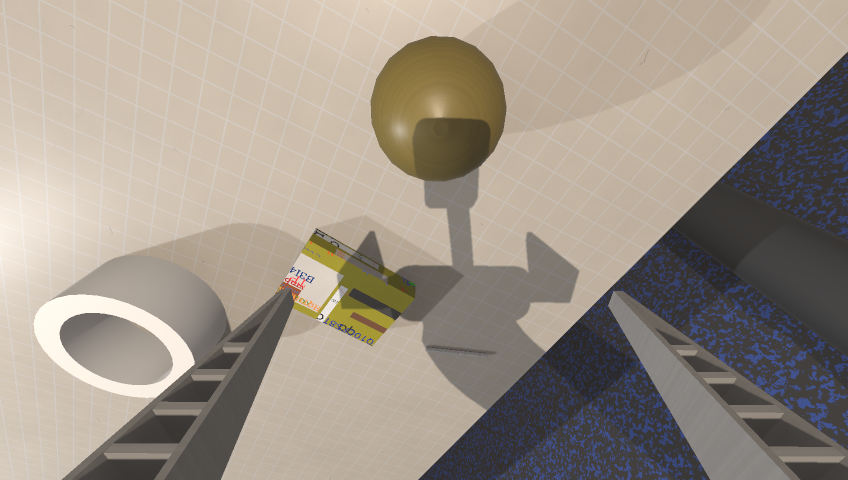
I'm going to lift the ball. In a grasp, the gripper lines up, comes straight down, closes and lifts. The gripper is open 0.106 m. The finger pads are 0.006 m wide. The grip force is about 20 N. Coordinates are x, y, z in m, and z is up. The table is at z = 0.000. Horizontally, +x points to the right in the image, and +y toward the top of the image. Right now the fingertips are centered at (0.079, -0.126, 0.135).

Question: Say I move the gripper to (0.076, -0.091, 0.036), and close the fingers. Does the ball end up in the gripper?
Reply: Yes

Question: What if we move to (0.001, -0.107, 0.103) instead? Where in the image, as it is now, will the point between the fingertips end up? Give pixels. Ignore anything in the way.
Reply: (246, 205)

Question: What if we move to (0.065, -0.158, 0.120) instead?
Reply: (413, 335)

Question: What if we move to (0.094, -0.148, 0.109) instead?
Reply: (480, 297)

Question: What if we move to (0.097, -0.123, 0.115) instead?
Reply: (495, 258)
